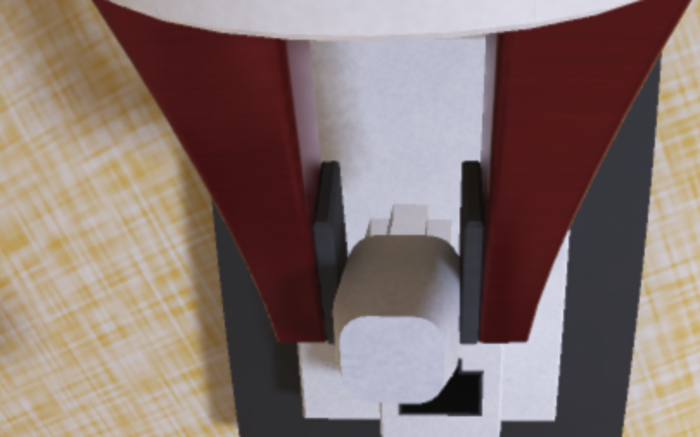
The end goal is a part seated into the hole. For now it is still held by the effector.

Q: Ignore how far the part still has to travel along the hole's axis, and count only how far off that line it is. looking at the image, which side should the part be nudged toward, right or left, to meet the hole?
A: right
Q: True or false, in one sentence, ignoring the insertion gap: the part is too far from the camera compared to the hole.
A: False, it is not too far from the camera.
